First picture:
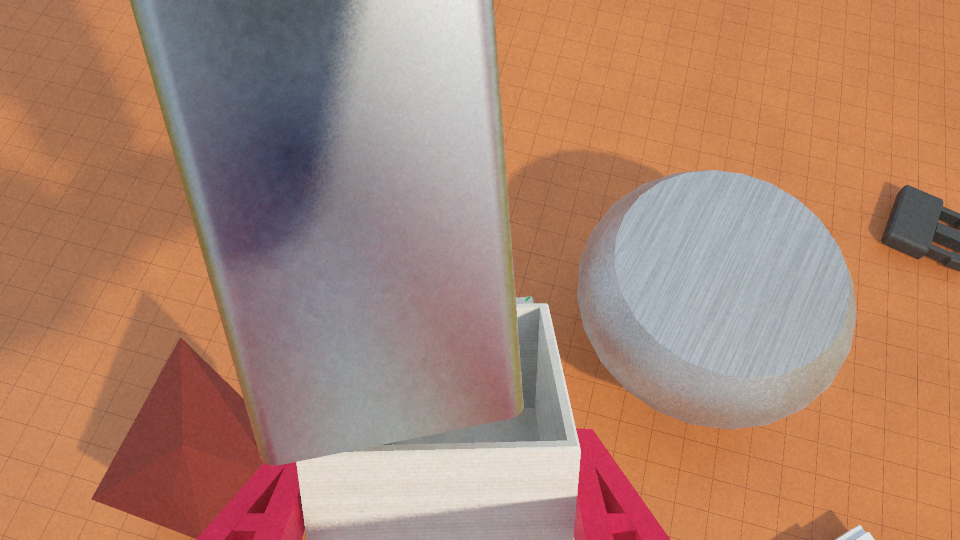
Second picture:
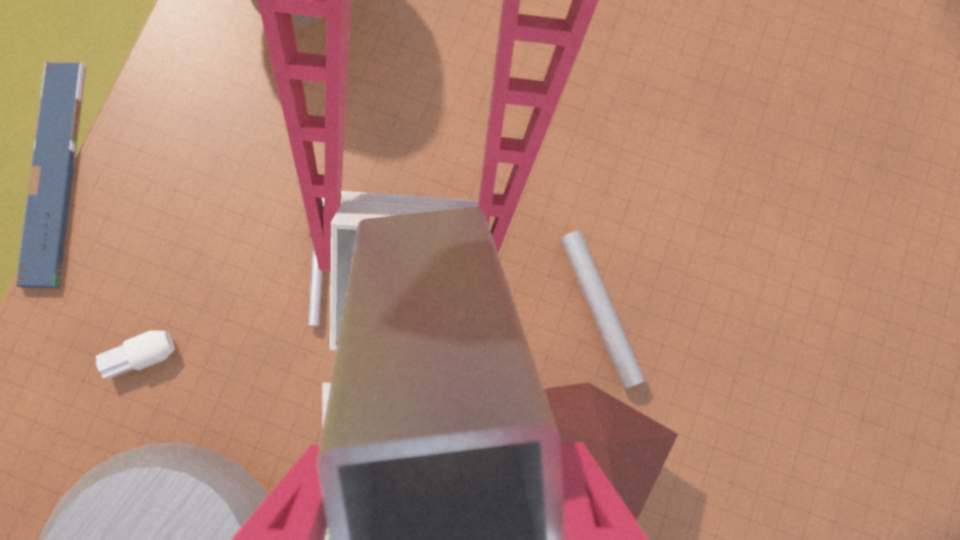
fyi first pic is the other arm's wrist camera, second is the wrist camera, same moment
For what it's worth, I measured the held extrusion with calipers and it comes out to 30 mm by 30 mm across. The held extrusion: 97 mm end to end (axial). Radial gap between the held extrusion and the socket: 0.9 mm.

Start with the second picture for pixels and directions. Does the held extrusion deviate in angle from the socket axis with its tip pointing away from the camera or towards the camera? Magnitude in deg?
1.3° away
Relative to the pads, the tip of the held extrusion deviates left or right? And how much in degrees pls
5.2° left
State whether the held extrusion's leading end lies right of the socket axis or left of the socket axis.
Right
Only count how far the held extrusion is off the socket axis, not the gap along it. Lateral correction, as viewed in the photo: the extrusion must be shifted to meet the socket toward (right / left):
Left
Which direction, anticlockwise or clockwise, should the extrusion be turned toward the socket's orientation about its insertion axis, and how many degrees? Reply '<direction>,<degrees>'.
clockwise,9.0
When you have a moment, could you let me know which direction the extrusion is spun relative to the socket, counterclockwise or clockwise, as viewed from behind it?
Counterclockwise
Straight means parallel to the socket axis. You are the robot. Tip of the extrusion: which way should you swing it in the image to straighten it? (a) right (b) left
a
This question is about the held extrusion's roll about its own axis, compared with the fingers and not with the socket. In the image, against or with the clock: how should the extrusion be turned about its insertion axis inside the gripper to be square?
with the clock
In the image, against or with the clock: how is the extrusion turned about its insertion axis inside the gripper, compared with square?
against the clock
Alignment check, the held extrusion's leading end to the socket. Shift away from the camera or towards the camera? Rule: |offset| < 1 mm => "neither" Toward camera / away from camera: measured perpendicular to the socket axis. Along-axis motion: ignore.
Away
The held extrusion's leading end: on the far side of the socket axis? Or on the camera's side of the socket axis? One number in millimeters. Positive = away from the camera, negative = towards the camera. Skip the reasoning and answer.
-9.6
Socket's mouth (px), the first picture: [439, 368]
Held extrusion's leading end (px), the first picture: [383, 364]
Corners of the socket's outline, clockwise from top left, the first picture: [338, 310], [539, 307], [567, 440], [309, 446]
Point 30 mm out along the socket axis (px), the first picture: [434, 167]
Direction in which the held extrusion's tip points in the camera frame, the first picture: [0.08, 0.87, 0.49]
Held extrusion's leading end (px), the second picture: [426, 272]
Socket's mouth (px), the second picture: [399, 292]
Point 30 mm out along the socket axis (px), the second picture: [386, 345]
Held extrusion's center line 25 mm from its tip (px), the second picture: [430, 313]
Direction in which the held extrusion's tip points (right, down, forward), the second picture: [-0.09, -0.34, 0.94]
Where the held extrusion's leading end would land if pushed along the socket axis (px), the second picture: [428, 262]
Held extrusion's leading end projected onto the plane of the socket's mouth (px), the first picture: [386, 408]
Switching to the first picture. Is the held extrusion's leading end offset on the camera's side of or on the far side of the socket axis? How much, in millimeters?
8.3 mm to the camera's side
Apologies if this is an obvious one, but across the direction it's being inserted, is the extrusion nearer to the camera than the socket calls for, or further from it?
nearer
